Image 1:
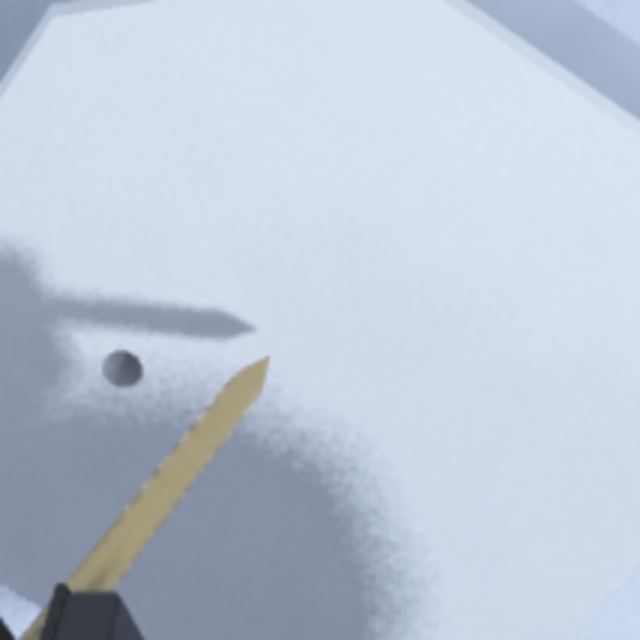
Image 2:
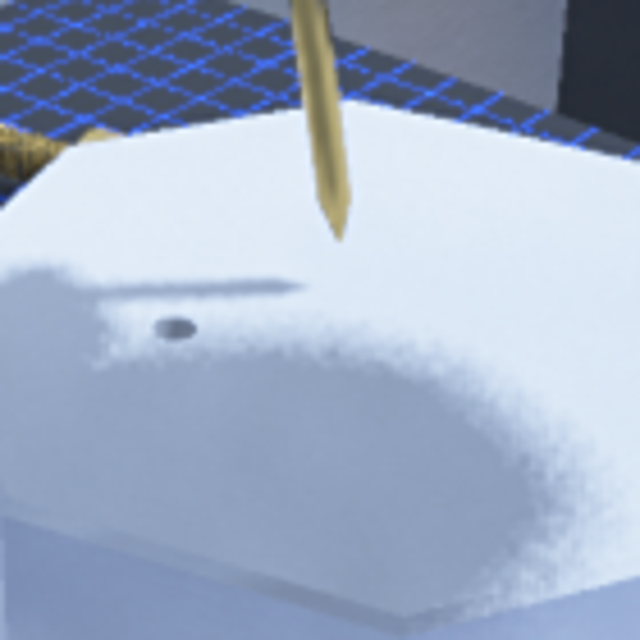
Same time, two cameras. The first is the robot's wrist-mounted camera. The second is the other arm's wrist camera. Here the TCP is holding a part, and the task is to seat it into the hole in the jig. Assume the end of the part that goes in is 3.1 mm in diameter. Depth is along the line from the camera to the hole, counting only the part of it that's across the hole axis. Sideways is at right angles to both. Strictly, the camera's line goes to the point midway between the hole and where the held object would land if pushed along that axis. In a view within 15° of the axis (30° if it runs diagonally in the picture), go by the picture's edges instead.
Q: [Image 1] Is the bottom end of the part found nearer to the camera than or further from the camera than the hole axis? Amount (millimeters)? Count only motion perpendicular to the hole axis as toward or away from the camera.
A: 11.3 mm nearer
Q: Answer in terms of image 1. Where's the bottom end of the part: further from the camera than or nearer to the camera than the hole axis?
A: Nearer
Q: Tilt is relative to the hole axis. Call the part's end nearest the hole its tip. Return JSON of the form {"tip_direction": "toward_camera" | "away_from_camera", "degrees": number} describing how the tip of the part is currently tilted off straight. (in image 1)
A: {"tip_direction": "toward_camera", "degrees": 9}
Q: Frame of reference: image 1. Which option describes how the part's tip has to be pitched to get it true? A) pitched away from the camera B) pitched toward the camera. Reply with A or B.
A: A
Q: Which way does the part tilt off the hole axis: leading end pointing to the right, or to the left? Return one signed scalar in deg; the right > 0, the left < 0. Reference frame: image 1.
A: +6
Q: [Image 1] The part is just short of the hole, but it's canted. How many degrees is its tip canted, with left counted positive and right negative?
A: -6°
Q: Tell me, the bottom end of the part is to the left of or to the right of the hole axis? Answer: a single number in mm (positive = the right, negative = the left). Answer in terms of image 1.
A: +10.8
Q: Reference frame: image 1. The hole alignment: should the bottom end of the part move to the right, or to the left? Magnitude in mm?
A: 10.8 mm left
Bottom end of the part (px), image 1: (268, 357)
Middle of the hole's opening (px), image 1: (121, 370)
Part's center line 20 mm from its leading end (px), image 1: (162, 492)
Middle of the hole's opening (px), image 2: (173, 326)
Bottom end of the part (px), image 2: (340, 241)
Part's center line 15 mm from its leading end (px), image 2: (320, 93)
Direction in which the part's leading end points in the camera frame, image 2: [0.24, 0.72, 0.65]
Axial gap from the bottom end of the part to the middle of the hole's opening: 4.6 mm
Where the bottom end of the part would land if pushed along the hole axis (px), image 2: (337, 287)
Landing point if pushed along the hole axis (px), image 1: (280, 335)
